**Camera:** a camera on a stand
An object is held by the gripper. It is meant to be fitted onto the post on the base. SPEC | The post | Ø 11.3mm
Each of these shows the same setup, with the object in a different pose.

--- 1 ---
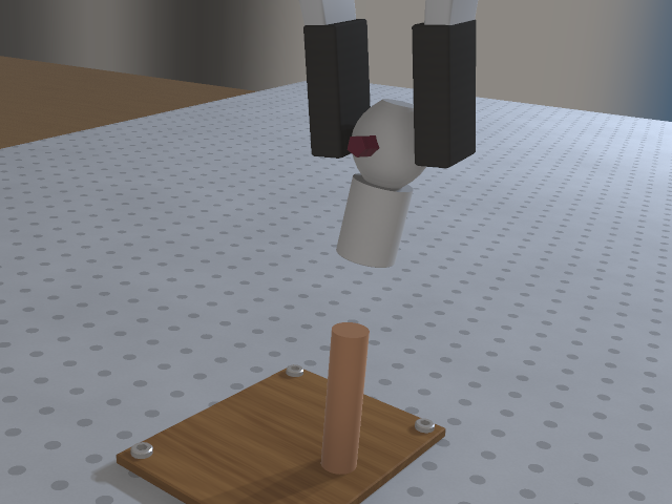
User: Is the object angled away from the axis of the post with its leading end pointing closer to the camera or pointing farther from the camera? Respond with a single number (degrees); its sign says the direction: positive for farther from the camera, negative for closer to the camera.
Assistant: -1

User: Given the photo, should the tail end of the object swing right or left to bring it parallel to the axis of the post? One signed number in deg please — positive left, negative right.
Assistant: 8

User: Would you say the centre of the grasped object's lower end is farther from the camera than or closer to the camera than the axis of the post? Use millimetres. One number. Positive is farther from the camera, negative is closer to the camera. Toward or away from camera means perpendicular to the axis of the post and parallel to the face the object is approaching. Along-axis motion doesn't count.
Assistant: 4.5

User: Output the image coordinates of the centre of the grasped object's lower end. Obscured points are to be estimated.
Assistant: (365, 256)

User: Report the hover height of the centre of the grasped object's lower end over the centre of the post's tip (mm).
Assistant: 21.8 mm

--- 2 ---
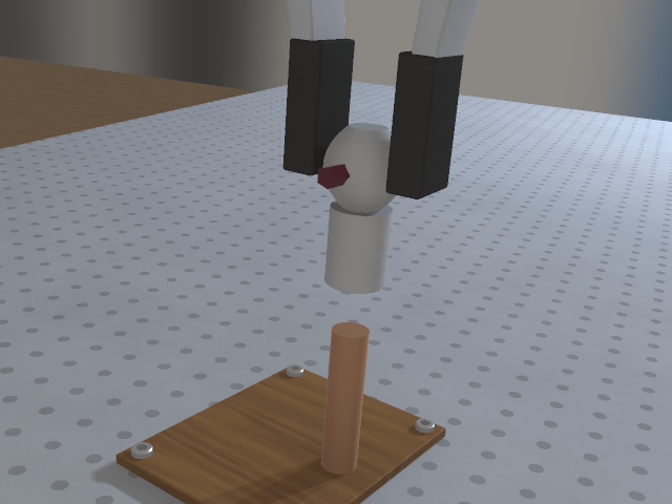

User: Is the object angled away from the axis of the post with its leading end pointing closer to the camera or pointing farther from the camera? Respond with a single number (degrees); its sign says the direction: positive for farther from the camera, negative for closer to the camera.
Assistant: 0

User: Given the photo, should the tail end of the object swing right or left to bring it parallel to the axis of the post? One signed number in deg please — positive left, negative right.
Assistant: 0

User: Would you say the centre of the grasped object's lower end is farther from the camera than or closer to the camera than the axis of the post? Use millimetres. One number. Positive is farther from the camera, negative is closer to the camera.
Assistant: 0.0

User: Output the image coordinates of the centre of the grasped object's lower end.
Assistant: (354, 282)

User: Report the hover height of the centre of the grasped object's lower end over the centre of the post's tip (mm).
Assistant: 15.2 mm

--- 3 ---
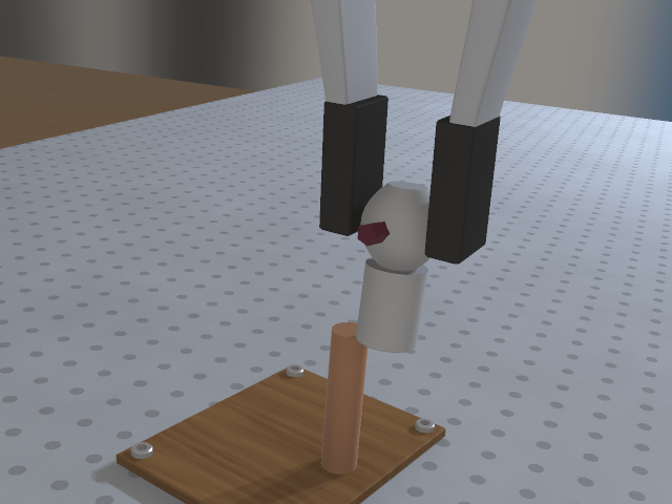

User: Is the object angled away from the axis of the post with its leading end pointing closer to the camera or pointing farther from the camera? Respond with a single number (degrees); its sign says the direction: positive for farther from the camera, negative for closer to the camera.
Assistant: -4

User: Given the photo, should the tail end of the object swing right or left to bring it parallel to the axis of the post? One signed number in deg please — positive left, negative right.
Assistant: 2

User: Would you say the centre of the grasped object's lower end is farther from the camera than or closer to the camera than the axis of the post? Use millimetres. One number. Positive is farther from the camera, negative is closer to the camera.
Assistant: -7.2

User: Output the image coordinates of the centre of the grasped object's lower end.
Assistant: (386, 341)

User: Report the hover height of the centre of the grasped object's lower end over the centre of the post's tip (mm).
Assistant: 0.8 mm

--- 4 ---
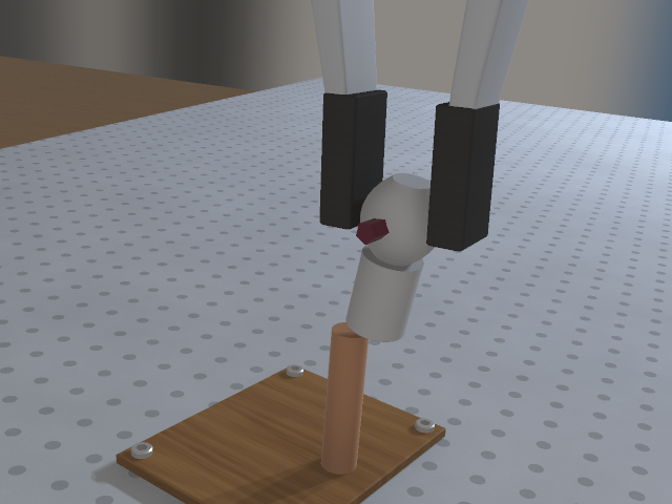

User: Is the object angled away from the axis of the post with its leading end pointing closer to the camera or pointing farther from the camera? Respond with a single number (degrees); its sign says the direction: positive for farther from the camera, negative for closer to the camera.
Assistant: 5

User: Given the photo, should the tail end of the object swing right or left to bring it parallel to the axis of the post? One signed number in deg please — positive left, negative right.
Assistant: 8

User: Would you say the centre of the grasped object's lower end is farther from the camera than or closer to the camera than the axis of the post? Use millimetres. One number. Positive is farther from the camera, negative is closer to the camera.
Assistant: -3.7

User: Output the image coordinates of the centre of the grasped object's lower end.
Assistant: (375, 326)

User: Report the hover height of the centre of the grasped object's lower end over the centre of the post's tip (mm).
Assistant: 3.6 mm

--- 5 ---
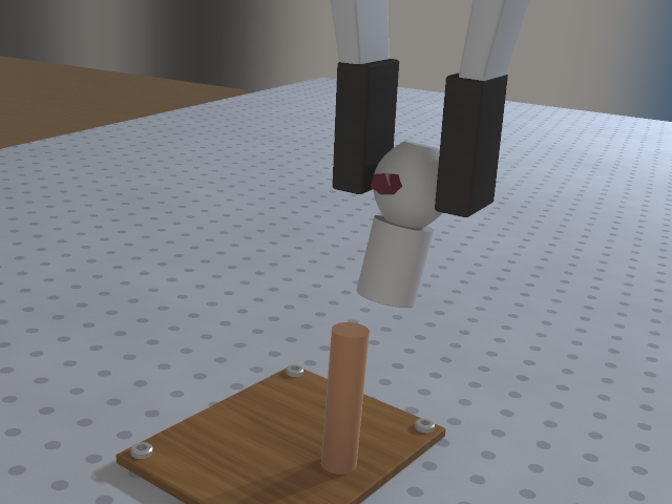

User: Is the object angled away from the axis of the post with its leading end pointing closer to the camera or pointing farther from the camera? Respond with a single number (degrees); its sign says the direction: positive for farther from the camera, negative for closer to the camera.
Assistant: -8

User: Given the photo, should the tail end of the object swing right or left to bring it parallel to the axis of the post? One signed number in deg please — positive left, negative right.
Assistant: 8

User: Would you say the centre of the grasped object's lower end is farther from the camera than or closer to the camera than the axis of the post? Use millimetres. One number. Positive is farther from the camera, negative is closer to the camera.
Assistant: 1.5

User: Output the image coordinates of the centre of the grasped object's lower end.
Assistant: (385, 297)

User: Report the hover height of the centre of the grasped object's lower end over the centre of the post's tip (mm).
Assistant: 10.7 mm

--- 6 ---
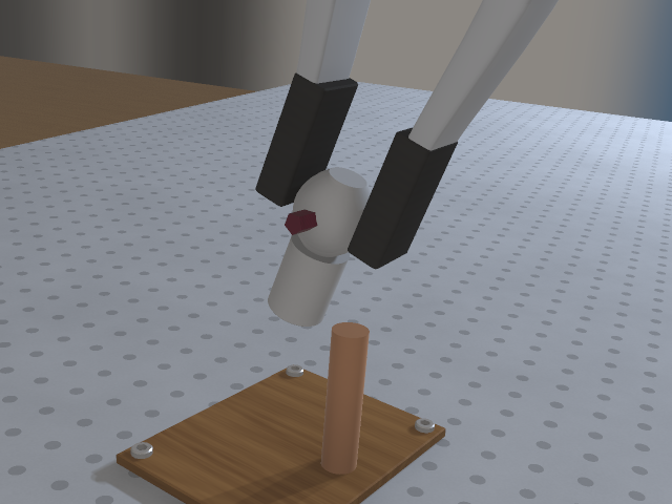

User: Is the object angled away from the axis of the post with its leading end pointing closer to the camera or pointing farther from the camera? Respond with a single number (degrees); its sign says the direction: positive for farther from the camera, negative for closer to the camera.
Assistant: 10

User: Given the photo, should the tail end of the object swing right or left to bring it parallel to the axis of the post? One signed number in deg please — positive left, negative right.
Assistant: 16

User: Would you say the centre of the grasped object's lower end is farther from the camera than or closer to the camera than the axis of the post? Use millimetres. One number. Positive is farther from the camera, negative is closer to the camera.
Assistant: 3.8

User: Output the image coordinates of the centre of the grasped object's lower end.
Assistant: (295, 308)

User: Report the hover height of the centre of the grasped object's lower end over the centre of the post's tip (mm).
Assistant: 4.0 mm

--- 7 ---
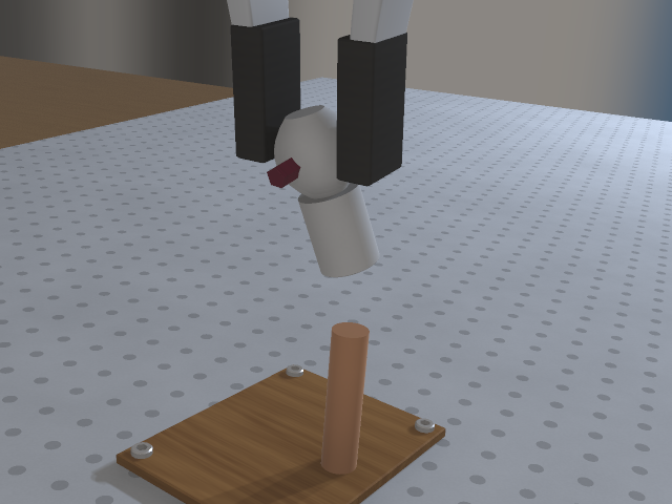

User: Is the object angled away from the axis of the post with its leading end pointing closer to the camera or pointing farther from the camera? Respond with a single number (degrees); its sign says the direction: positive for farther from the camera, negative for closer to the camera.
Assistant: 4

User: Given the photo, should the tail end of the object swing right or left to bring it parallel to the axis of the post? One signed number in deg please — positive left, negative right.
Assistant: -20

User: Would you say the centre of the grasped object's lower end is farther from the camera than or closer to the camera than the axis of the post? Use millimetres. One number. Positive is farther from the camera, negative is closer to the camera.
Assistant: -0.9

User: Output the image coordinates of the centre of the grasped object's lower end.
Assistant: (350, 263)

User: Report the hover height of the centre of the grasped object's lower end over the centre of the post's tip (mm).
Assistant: 21.2 mm

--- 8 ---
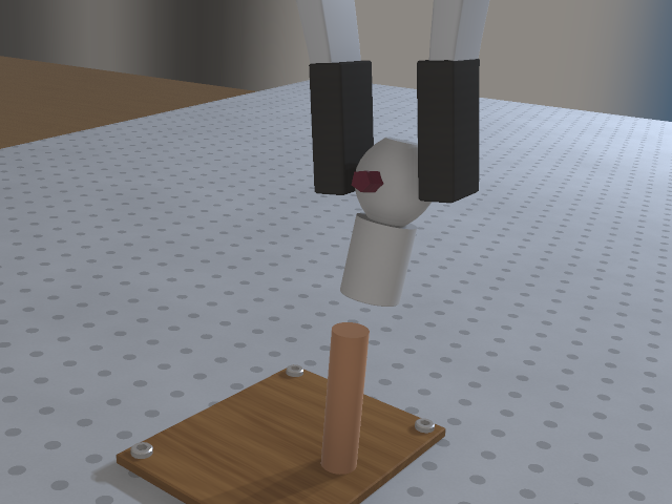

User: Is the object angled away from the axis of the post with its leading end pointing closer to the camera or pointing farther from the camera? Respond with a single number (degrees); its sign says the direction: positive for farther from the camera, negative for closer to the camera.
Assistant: -7

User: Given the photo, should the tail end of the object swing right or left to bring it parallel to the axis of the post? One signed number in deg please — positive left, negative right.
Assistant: 7

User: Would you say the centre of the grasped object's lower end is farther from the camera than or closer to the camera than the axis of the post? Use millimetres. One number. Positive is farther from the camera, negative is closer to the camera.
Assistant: -2.3

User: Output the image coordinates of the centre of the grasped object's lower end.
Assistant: (369, 296)

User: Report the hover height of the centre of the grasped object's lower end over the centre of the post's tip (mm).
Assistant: 12.0 mm
